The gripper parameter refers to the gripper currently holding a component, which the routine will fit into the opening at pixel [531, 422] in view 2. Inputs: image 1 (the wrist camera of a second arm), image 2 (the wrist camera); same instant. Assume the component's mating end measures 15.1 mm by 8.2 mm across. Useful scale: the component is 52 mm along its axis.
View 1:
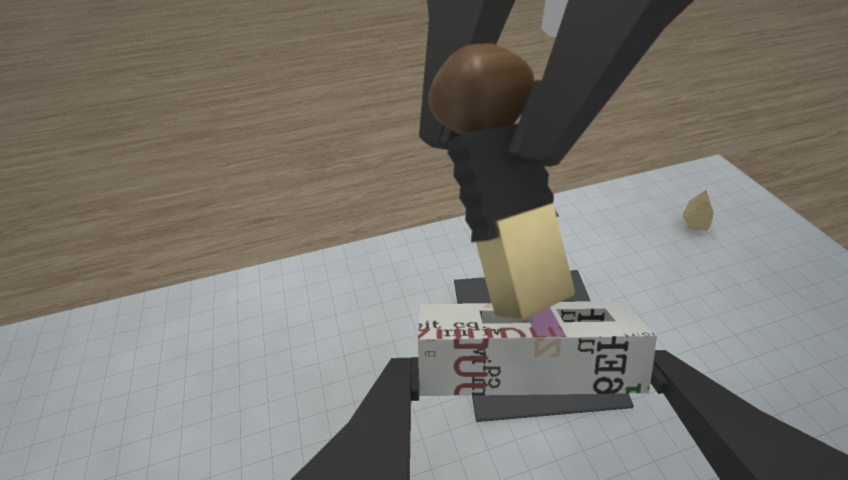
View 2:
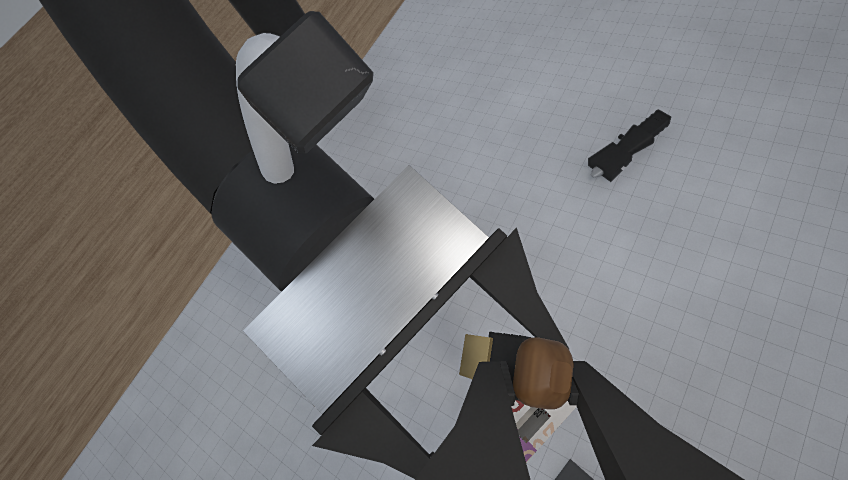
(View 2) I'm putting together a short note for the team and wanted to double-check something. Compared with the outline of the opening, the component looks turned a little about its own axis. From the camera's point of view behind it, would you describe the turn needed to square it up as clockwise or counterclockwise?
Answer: Clockwise
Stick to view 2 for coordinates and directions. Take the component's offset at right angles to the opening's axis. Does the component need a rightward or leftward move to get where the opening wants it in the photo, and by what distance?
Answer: Rightward, 29.3 mm
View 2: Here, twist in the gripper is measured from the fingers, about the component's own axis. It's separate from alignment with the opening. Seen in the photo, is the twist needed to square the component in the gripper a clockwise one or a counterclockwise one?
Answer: It's a counterclockwise twist.
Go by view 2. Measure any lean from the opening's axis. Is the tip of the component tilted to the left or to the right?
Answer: The tip is tilted to the left.
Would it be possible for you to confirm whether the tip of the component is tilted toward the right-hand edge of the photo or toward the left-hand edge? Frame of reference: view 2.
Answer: It is tilted toward the left-hand edge.
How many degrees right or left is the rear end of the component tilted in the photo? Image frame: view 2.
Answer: 18° right.
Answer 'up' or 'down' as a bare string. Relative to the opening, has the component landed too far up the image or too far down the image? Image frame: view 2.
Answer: up
